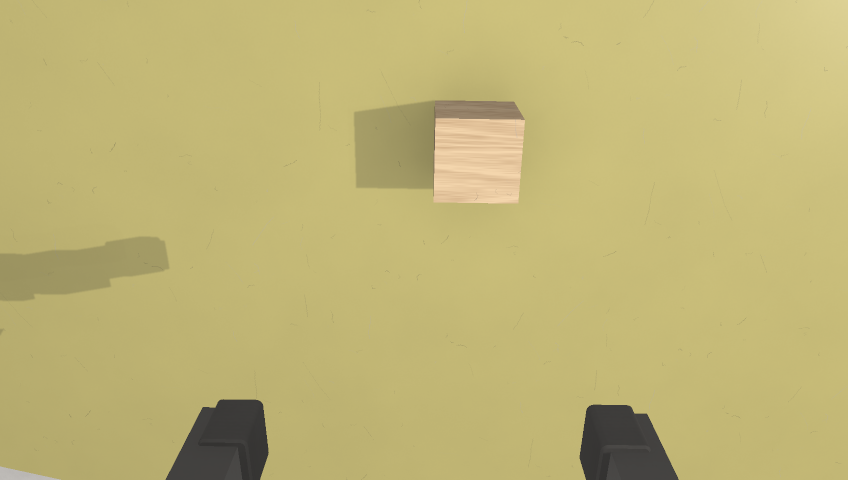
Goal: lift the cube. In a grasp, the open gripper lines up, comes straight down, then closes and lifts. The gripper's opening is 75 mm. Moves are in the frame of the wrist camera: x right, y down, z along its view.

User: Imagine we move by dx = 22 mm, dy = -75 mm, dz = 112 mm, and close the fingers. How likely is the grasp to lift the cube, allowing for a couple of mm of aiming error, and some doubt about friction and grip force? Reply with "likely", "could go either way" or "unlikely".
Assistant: likely

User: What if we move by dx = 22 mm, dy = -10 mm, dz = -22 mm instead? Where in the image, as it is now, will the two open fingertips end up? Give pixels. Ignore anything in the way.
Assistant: (346, 410) and (717, 415)

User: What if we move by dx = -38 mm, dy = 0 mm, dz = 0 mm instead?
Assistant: (108, 427) and (423, 432)

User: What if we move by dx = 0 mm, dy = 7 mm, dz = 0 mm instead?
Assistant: (266, 458) and (582, 463)

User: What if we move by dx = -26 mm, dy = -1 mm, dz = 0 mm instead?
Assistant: (157, 423) and (472, 428)

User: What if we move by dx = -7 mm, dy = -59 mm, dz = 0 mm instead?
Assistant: (236, 181) and (552, 185)

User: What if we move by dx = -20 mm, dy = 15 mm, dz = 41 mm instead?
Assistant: (234, 435) and (481, 439)

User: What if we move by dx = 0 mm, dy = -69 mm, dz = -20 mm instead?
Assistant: (242, 120) and (606, 124)
